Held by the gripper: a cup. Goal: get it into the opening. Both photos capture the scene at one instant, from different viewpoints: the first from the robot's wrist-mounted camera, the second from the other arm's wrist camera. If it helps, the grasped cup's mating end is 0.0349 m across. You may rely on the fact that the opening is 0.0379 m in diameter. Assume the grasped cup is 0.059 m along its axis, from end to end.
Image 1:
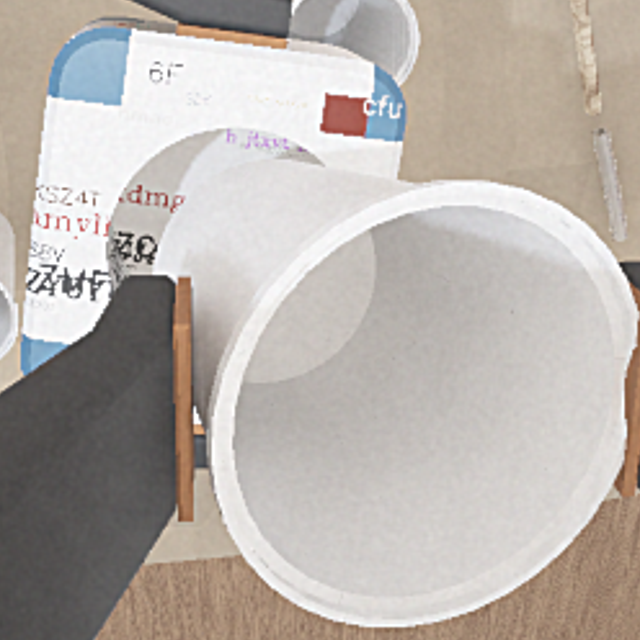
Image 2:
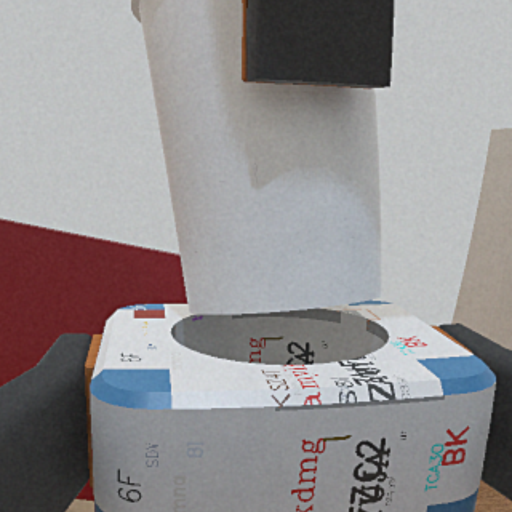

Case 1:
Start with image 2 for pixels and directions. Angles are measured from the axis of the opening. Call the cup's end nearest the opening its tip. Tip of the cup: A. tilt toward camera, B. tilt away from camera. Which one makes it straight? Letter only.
B

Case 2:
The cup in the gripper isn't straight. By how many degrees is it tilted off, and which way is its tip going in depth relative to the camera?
9°, tip toward the camera

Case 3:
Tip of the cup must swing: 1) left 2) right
1

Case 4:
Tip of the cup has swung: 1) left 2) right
2

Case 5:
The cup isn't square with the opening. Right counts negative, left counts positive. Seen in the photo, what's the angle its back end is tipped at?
6°

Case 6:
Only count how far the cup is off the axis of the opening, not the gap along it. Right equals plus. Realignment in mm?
-0.8 mm

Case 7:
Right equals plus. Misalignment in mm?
0.8 mm

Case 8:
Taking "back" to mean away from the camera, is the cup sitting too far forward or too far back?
too far back

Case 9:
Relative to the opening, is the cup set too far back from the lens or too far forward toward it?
Too far back from the lens, 5.7 mm.

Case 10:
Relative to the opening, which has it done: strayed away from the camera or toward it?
away
